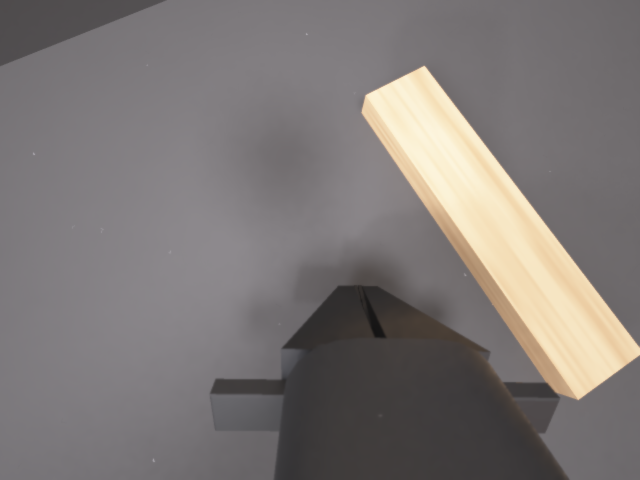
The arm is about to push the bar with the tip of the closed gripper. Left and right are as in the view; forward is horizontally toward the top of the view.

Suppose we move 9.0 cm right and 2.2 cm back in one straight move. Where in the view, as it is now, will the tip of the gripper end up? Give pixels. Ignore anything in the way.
(562, 342)

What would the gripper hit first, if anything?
The bar
